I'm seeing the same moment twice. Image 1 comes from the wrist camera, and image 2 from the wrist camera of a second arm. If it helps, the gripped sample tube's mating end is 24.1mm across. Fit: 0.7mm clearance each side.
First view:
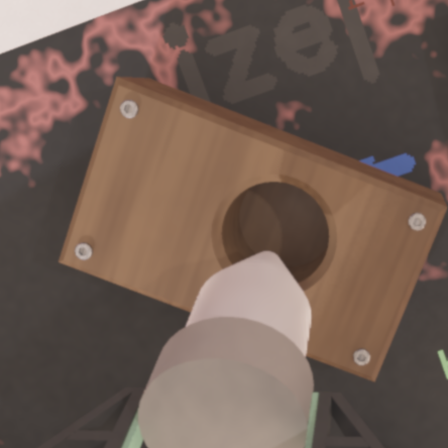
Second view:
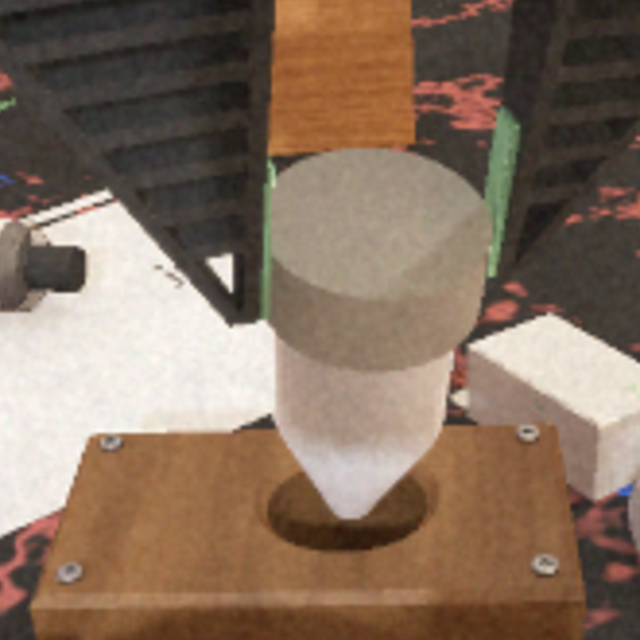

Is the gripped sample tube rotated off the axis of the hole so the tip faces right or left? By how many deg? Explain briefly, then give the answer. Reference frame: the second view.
Tip at (350, 504)
50 mm back along its center line: (371, 256)
If it were straight, that would be at (333, 198)
The difference has a component of 34.3 px right
At about 7.71 px/mm, that's 34.3 / 7.71 = 4.4 mm
Its tail end leans asin(4.4 / 50) = 5° that way, so its tip points left
Final answer: left, 5°
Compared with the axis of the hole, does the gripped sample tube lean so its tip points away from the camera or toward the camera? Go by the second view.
away
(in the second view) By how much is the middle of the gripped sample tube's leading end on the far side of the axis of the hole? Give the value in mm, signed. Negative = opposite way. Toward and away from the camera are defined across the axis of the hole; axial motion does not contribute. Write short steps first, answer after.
The second view: tip at (350, 504), hole at (346, 495)
The first view: tip at (267, 262), hole at (274, 236)
Let g be the gap along the axis, d the offset away from the second view's camera, and s the offset to the right in the second view
s ≈ 0.4 mm
In the second view it looks -1.4 mm out along the axis: 0.82 g + 0.57 d = -1.4
In the first view it looks 5.6 mm out along the axis: 0.23 g - 0.91 d - 0.34 s = 5.6
Solving: g = 2.3 mm, d = -5.7 mm
Final answer: -5.7
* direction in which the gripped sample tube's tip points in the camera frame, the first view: [0.03, -0.49, 0.87]
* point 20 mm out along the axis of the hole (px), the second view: (340, 385)
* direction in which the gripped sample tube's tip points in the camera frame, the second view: [-0.08, 0.62, 0.78]
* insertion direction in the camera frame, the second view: [0.03, 0.81, 0.58]
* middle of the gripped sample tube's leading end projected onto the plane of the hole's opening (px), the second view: (350, 516)
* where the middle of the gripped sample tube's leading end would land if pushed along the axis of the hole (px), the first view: (269, 260)
